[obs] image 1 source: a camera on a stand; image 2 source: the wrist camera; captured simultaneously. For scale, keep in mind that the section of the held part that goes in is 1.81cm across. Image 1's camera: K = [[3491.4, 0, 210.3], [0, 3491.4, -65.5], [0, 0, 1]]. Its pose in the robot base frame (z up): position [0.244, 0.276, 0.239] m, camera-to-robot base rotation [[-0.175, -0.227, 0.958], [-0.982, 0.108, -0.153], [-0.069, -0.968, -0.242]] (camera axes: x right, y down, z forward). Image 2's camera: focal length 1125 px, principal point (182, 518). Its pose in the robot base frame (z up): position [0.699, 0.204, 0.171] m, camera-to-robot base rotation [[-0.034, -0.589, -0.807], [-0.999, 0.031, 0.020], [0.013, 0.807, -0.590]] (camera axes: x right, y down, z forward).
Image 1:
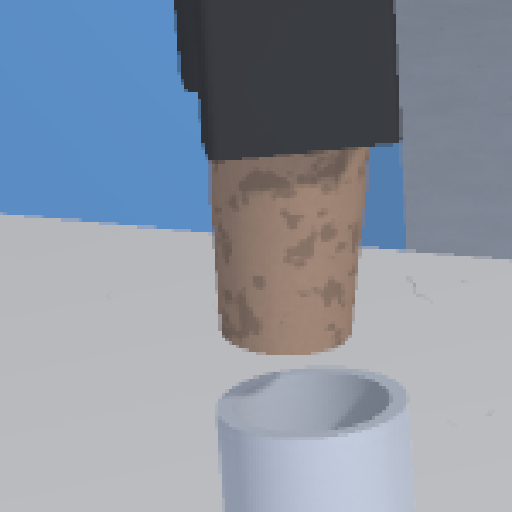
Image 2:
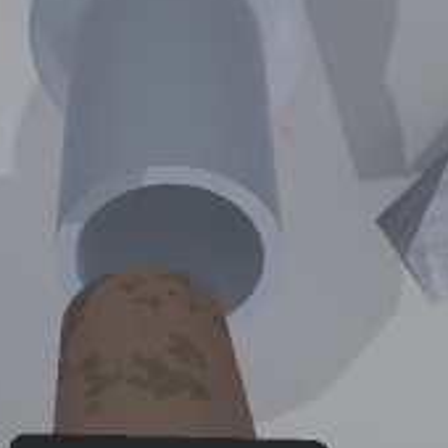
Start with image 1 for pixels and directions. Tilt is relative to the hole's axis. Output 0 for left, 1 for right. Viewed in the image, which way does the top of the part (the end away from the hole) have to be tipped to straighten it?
0

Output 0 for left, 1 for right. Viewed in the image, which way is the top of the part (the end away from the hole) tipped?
1

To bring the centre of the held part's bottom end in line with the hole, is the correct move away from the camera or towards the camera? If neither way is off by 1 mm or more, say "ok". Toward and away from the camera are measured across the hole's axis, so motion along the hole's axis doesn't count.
ok
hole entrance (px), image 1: (311, 402)
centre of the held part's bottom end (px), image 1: (285, 330)
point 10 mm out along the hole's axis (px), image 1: (306, 322)
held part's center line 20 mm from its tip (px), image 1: (288, 169)
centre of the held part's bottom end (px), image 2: (143, 327)
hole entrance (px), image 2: (169, 262)
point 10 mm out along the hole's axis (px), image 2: (170, 334)
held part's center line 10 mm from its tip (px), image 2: (151, 410)
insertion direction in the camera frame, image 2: [-0.01, -0.81, 0.59]
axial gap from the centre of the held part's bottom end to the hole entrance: 9.3 mm
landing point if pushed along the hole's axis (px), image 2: (144, 261)
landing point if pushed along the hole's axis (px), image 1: (291, 404)

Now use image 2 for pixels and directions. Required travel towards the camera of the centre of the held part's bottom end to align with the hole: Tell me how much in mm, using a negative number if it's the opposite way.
-0.1
